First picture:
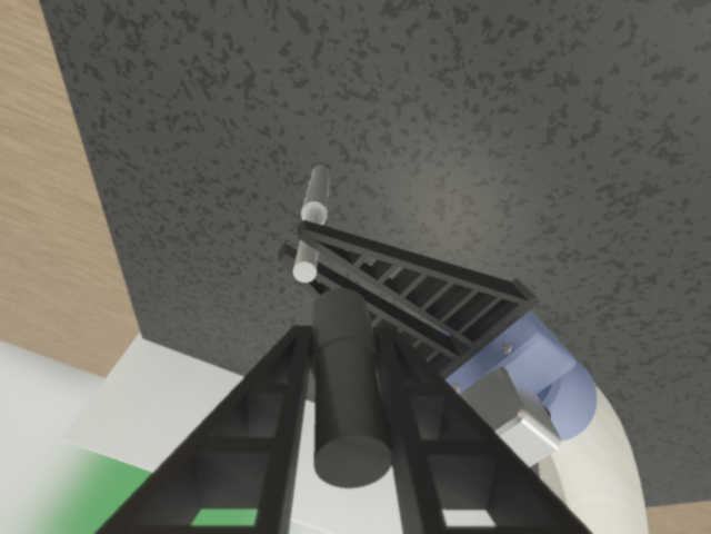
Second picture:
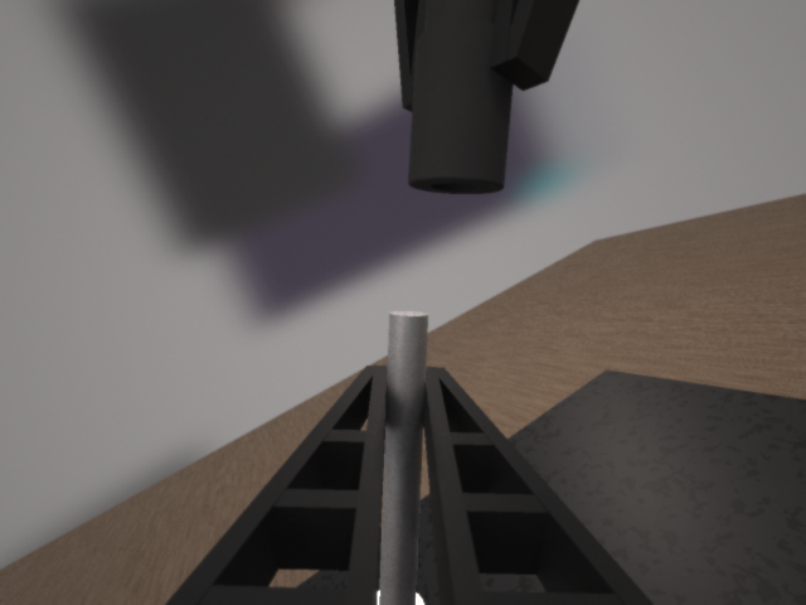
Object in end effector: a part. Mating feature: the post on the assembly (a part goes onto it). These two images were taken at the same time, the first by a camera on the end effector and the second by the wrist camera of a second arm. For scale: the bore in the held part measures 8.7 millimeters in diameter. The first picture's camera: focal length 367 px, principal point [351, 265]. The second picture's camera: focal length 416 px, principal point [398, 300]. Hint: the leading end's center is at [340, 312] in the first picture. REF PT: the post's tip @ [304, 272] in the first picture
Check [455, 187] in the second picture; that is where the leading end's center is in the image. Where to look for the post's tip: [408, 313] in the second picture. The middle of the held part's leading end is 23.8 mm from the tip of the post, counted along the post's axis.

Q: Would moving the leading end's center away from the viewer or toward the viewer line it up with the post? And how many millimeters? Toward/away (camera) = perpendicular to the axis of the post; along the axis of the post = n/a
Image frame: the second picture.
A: away, 9.6 mm
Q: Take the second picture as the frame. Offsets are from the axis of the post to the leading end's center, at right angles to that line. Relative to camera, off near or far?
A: Near
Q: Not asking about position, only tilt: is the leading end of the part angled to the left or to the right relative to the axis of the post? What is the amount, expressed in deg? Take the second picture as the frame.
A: left, 1 degree
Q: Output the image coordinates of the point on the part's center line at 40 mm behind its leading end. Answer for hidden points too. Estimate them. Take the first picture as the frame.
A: [349, 422]
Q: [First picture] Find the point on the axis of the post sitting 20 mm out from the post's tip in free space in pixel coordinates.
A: [299, 302]
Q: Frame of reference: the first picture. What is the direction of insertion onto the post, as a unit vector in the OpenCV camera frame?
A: [-0.04, -0.44, 0.90]
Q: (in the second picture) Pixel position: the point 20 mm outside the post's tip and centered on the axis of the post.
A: [412, 214]
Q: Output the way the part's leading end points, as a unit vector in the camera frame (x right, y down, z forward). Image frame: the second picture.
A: [-0.06, 0.99, 0.12]
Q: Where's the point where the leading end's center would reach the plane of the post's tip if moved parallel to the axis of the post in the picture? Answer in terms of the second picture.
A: [448, 322]
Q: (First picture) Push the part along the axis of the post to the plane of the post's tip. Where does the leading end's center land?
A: [339, 275]
